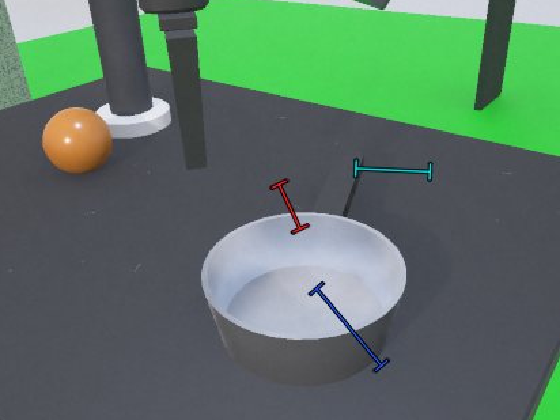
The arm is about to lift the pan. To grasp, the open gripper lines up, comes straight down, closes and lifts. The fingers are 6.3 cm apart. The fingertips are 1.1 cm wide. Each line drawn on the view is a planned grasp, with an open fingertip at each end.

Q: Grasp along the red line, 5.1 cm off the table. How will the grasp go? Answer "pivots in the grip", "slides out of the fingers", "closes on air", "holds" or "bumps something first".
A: closes on air
